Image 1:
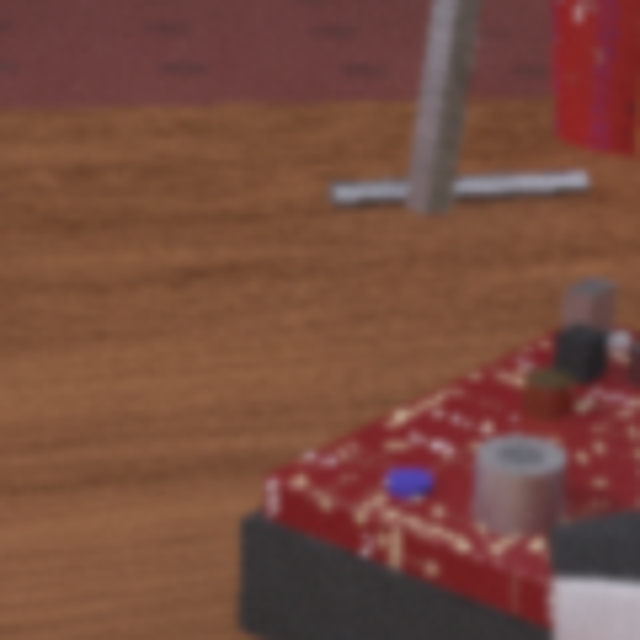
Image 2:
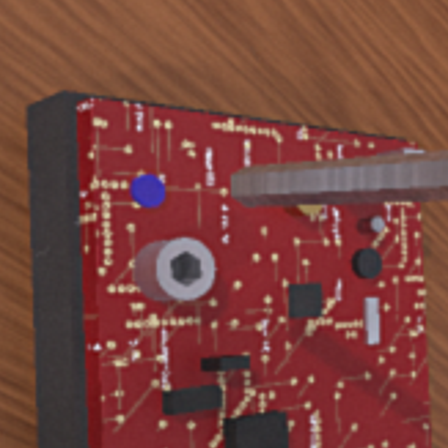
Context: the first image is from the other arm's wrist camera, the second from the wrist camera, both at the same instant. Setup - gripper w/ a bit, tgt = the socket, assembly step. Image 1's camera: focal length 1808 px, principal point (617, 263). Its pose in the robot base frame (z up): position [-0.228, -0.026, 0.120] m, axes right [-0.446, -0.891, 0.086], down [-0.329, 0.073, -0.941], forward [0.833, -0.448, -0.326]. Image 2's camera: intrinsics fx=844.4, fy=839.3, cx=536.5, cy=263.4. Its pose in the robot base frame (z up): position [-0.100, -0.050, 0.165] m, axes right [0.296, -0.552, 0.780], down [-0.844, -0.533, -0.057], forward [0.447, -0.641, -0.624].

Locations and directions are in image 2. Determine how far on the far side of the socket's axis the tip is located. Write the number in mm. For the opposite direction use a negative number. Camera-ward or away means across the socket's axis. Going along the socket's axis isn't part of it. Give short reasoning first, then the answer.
Image 2: tip at (244, 186), socket at (186, 268)
Image 1: tip at (428, 209), socket at (521, 454)
Let g be the gap along the axis, d the offset away from image 2's camera, and s the offset downward in image 2
s ≈ -11.2 mm
In image 2 it looks 8.8 mm out along the axis: 0.48 g + 0.87 d + 0.07 s = 8.8
In image 1 it looks 26.4 mm out along the axis: 0.9 g + 0.39 d - 0.16 s = 26.4
Solving: g = 29.7 mm, d = -5.3 mm
=> -5.3
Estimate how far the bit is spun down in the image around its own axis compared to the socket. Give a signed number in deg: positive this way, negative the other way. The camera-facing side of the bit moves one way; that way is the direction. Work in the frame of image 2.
0
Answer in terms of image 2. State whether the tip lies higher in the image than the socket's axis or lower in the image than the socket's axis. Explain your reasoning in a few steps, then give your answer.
Tip at (244, 186), socket at (186, 268)
Gap along the axis ≈ 29.5 mm
Pushed straight in, it lands at (142, 207)
Its miss has a component of 67.4 px up in the image
Scale that way ≈ 6.0 px/mm
Offset = 67.4 / 6.0 = 11.2 mm
=> higher
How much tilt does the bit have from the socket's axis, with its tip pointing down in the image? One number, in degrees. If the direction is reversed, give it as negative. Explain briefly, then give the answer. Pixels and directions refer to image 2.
Tip at (244, 186)
30 mm back along its center line: (393, 178)
If it were straight, that would be at (386, 158)
The difference has a component of 20.9 px down in the image
At about 8.36 px/mm, that's 20.9 / 8.36 = 2.5 mm
Its rear end leans asin(2.5 / 30) = 5° that way, so its tip points up in the image
=> -5
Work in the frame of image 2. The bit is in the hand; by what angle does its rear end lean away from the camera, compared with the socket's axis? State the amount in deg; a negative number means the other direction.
1
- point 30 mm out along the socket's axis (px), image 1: (539, 211)
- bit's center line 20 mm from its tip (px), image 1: (453, 35)
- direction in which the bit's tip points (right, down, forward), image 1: [-0.17, 0.93, 0.33]
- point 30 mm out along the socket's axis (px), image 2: (292, 258)
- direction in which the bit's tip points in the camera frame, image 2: [-0.80, -0.02, 0.59]
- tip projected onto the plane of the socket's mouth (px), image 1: (414, 449)
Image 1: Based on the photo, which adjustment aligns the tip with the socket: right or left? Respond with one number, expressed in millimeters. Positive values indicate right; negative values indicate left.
12.5
